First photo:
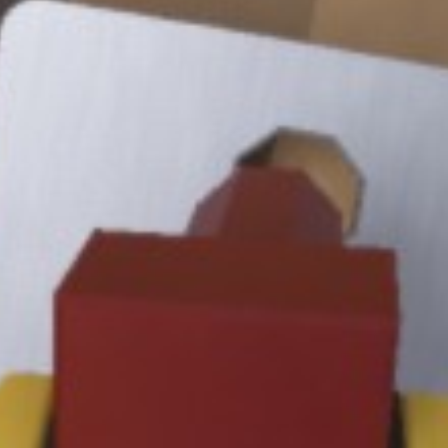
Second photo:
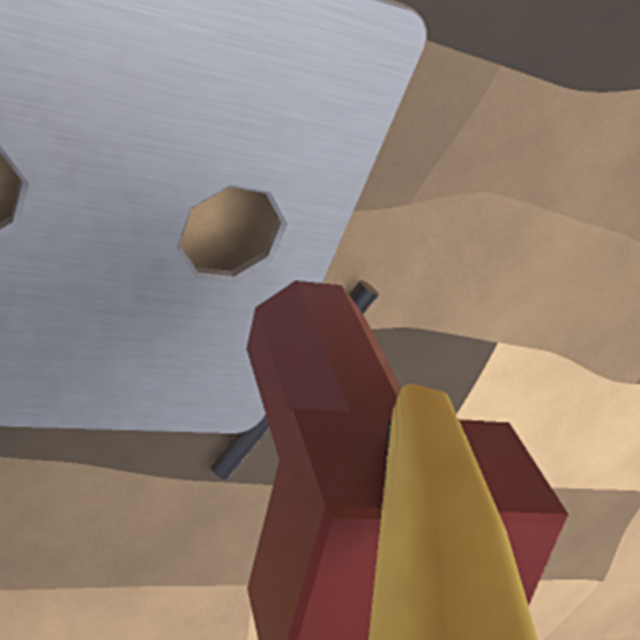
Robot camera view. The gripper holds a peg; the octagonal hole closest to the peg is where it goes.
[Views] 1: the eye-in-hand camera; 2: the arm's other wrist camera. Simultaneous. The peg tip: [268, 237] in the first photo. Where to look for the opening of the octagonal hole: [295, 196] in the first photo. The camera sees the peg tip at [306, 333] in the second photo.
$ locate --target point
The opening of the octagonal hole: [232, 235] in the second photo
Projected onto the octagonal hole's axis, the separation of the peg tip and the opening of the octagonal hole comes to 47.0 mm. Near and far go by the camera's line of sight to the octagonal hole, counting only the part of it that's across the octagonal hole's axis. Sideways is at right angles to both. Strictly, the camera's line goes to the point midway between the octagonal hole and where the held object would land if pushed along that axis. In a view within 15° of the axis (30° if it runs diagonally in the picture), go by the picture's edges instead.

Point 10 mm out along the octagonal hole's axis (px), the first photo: [298, 201]
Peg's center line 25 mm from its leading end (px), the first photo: [255, 296]
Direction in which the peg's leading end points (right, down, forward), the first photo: [0.14, -0.25, 0.96]
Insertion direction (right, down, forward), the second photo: [-0.38, -0.59, 0.71]
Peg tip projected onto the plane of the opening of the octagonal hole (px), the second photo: [229, 210]
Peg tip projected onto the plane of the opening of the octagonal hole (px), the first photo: [259, 206]
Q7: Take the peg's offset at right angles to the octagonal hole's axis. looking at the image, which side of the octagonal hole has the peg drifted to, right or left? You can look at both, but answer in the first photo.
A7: left
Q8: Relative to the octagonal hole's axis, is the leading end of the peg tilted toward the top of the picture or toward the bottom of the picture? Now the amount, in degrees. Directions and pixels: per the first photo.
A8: Up, 11 degrees
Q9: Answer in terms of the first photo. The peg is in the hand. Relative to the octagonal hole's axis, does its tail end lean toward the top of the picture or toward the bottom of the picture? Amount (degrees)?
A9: Down, 11 degrees
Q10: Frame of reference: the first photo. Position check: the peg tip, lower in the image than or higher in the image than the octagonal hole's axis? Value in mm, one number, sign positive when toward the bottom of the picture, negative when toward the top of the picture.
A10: 2
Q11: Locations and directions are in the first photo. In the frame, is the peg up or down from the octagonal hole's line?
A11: It's down from the line in the frame.
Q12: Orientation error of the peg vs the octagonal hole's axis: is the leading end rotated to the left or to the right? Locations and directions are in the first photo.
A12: Right
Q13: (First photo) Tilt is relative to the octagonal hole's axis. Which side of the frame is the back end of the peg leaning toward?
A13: Left
